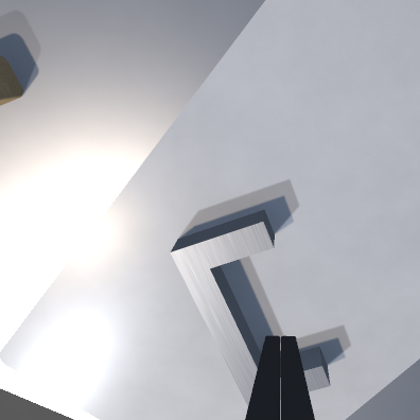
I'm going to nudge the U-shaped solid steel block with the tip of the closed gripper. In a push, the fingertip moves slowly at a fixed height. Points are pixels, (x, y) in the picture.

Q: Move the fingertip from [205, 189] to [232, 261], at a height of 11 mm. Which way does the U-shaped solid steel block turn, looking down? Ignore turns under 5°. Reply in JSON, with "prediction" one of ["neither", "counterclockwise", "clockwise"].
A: {"prediction": "neither"}
